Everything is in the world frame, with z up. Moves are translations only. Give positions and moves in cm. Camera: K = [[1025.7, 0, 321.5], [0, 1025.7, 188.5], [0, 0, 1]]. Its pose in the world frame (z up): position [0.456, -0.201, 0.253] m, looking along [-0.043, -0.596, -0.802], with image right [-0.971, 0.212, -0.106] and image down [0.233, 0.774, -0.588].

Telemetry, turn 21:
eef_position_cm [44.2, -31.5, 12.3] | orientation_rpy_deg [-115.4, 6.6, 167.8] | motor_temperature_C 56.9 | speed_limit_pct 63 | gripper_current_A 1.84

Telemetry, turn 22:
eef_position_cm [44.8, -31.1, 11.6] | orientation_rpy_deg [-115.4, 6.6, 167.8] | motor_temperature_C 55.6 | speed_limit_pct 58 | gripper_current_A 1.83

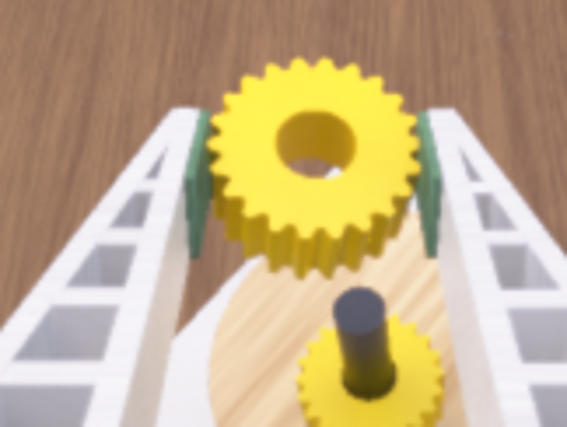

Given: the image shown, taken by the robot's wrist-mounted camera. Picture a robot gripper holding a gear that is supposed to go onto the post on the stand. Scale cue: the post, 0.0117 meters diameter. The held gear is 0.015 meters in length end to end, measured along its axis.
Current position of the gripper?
[44.8, -31.1, 11.6]
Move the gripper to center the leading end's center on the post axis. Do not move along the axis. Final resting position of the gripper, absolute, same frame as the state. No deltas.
[44.3, -31.1, 11.6]
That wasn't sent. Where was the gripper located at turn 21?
[44.2, -31.5, 12.3]
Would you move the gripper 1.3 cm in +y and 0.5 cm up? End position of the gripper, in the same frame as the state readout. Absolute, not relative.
[44.8, -29.8, 12.1]
